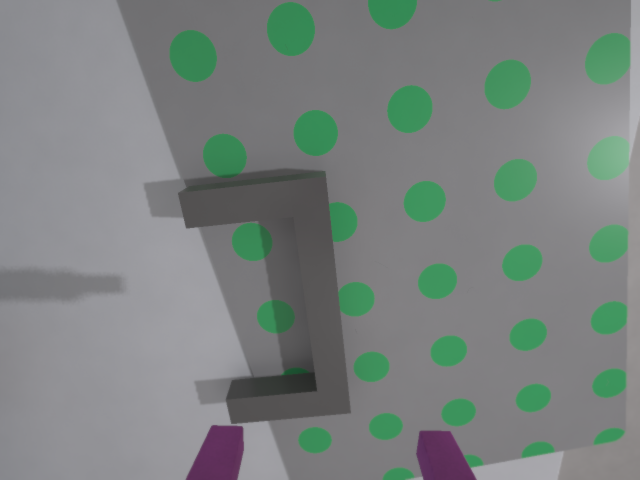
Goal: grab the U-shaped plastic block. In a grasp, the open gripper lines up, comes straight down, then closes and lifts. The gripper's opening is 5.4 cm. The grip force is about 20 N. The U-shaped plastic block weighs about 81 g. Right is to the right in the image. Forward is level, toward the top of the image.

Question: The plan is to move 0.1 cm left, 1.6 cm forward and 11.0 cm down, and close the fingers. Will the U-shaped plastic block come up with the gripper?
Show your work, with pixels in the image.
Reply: Open fingertips: (275, 259) and (371, 262)
Their height above the table: 0.8 cm
Way in: clear.
The fingers overlap it by 1.1 cm from their tips.
Width at the pads: 1.9 cm
Once gripped, the pads press on it about 5° from head-on.
Weight: about 81 g
Center of mass: (295, 304), 3.0 cm horizontally from the middle of where it's gripped
The pads can hold that.
Answer: Yes

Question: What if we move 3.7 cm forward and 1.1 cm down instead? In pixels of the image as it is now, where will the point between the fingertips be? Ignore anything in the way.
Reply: (330, 317)
